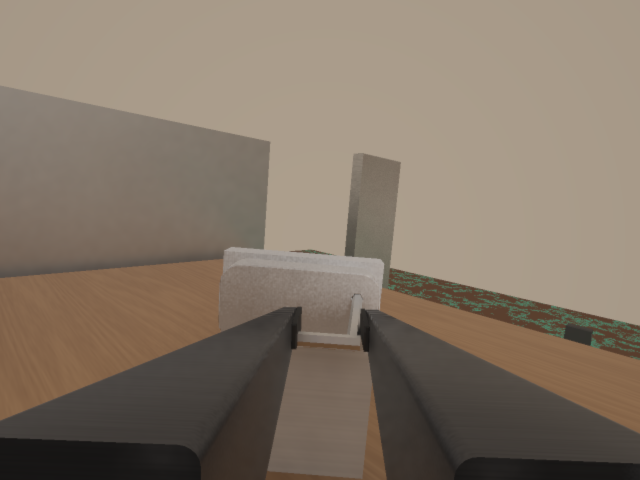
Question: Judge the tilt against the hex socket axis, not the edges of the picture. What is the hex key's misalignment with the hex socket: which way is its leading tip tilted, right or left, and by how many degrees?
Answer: Right, 6 degrees

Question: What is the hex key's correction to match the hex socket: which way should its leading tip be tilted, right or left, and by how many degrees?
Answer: Left, 6 degrees

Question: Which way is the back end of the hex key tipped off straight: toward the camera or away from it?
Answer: The back end is tipped toward the camera.

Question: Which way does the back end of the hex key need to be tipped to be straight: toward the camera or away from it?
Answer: The back end needs to be tipped away from the camera.
